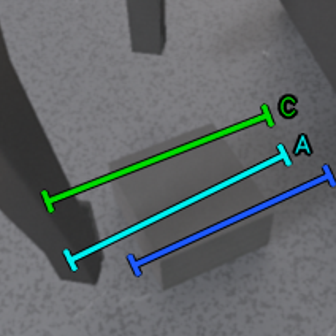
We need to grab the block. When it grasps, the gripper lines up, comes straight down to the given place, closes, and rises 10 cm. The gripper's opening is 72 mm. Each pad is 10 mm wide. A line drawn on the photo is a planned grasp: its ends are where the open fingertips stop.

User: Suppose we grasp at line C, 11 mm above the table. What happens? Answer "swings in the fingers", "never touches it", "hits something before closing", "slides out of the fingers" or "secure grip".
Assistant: secure grip
